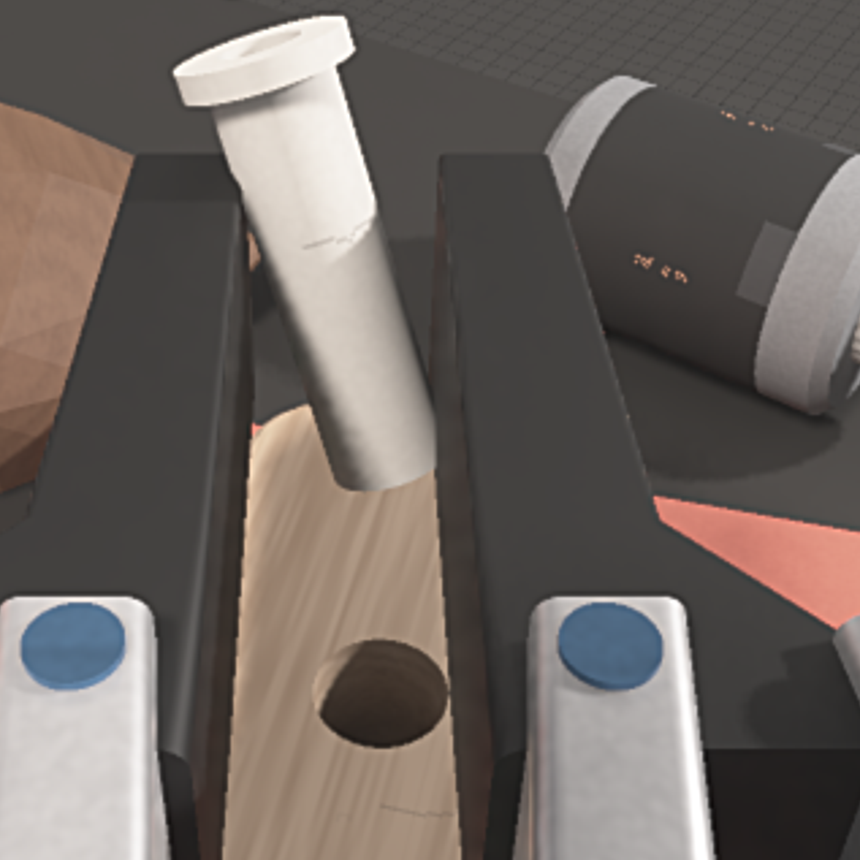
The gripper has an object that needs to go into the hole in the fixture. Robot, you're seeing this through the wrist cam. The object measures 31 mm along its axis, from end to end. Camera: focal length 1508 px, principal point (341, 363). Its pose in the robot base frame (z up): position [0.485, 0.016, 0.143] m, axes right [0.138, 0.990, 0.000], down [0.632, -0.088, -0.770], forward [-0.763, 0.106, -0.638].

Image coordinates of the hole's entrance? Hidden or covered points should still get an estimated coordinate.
(380, 692)
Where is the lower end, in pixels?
(390, 460)
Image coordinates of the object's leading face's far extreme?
(396, 434)
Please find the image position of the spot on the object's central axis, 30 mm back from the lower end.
(264, 61)
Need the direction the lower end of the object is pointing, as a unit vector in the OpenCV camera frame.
[0.29, 0.89, 0.35]
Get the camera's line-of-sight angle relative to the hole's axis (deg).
38.1°
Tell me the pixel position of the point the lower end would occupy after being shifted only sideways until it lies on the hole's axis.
(384, 545)
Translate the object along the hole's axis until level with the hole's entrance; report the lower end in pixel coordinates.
(386, 606)
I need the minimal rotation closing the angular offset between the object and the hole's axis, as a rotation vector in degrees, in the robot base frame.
[-14, 20, 0]
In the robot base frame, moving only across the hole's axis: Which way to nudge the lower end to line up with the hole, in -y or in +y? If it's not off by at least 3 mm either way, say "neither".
neither
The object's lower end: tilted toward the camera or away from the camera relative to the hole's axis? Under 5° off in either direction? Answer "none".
toward
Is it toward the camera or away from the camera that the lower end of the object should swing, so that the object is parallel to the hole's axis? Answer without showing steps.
away
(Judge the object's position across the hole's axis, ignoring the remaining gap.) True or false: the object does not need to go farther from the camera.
True
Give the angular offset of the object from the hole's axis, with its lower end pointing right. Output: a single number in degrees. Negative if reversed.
17.4
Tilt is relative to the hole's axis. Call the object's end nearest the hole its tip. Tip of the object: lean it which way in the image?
Left
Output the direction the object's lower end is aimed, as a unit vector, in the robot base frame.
[0.33, 0.24, -0.91]
